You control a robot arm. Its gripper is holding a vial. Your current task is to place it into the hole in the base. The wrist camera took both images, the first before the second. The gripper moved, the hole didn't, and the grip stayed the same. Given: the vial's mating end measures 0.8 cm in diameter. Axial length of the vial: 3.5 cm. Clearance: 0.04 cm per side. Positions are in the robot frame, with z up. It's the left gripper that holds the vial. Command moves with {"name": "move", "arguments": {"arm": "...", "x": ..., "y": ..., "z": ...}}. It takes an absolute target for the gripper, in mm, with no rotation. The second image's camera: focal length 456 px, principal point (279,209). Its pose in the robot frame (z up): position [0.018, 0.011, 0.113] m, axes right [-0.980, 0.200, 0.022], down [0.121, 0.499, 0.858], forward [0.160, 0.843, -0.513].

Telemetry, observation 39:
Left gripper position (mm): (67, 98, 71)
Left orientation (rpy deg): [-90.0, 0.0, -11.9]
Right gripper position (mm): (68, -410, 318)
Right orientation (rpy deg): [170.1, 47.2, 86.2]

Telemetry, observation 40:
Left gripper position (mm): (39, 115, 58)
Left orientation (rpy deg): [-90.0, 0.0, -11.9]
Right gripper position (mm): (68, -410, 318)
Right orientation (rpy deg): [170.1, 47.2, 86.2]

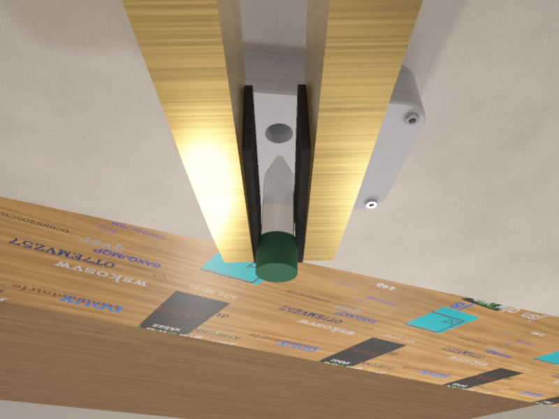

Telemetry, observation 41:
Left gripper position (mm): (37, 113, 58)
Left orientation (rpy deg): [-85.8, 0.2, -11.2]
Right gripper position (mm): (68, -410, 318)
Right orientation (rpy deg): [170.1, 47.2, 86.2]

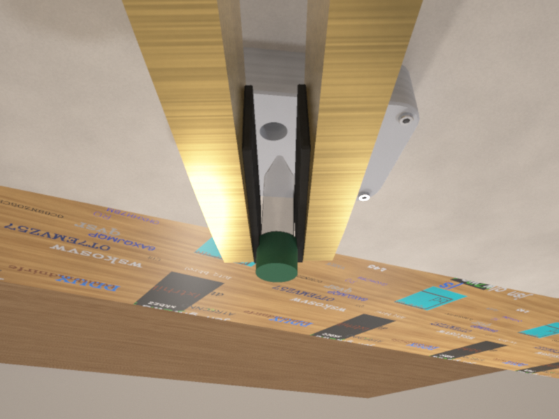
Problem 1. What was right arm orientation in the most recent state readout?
[170.1, 47.2, 86.2]
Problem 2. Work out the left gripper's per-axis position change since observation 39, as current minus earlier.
(-30, 15, -13)
